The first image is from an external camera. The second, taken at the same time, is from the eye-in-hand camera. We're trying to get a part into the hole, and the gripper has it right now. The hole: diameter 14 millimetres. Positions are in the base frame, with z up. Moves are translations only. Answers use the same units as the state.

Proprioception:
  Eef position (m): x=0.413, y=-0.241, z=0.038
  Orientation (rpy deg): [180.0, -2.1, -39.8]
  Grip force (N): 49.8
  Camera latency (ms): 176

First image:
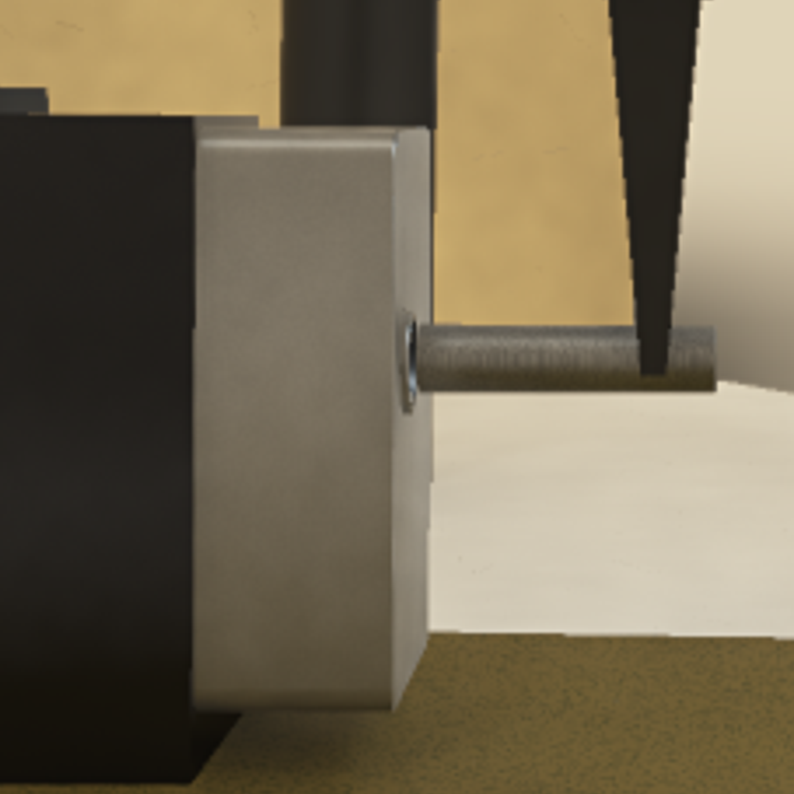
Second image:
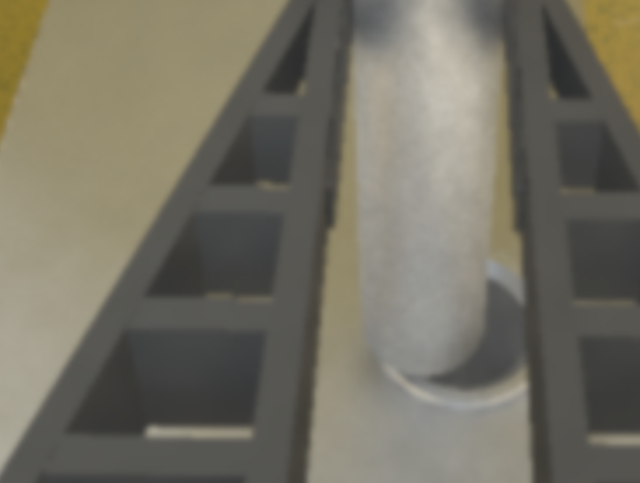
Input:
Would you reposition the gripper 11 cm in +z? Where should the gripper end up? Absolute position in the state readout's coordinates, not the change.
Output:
x=0.413, y=-0.241, z=0.148
